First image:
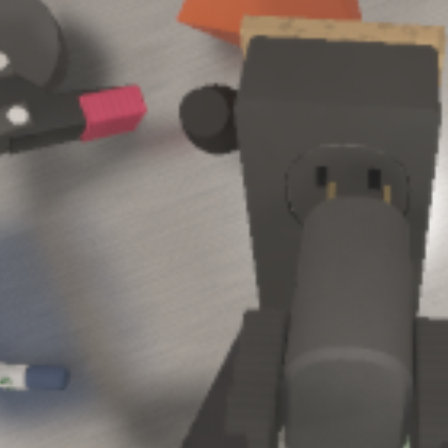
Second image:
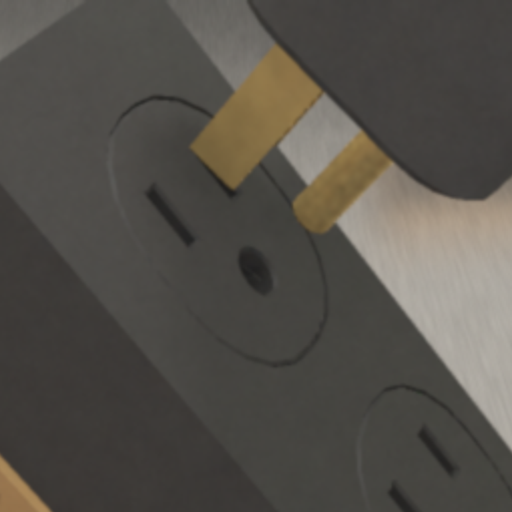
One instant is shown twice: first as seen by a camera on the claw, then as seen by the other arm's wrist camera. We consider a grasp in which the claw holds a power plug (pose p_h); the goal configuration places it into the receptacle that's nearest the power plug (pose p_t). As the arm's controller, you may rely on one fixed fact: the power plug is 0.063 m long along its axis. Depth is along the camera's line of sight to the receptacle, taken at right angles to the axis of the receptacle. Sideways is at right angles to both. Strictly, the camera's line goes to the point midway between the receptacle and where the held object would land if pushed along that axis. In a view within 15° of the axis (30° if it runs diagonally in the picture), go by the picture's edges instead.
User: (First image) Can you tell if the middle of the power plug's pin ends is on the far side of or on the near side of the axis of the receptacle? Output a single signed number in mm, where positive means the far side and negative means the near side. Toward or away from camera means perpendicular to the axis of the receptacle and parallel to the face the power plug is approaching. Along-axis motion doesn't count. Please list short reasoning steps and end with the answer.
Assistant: The first image: leading end at (358, 211), receptacle at (348, 194)
The second image: leading end at (269, 180), receptacle at (225, 229)
Let g be the gap along the axis, d the offset away from the first image's camera, and s the offset to the right in the first image
s ≈ 2.6 mm
In the first image it looks 3.8 mm out along the axis: 0.71 g + 0.71 d - 0.01 s = 3.8
In the second image it looks -1.4 mm across the axis (down is positive): 1.0 d - 0.09 s = -1.4
Solving: g = 6.6 mm, d = -1.2 mm
So: -1.2

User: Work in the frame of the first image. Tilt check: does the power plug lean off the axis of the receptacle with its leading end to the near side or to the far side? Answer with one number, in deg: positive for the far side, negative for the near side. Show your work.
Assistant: If it were straight, the power plug would be seen about 46° from end-on
It's seen about 37° from end-on
Its rear end leans 46 - 37 = 9° to the near side, so its leading end points to the far side
So: 9
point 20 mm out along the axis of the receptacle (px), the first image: (344, 255)
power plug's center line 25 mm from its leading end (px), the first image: (354, 280)
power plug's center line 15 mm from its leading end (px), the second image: (356, 84)
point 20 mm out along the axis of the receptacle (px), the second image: (359, 129)
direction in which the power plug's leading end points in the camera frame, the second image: [-0.58, 0.46, 0.67]
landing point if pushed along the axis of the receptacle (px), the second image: (227, 212)
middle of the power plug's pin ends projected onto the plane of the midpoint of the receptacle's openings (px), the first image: (359, 191)

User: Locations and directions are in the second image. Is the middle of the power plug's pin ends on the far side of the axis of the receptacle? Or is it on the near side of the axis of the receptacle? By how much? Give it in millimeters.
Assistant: 2.5 mm to the far side

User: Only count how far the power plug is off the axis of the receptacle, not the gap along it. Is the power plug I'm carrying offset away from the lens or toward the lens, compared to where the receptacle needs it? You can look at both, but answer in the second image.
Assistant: It's offset away from the lens.

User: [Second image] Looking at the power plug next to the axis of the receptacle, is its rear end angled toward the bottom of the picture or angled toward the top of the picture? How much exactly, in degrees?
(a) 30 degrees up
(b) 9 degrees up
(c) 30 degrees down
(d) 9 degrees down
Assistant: b

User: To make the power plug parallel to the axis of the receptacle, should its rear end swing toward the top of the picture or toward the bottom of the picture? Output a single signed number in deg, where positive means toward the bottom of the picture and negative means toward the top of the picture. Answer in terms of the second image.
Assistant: 9
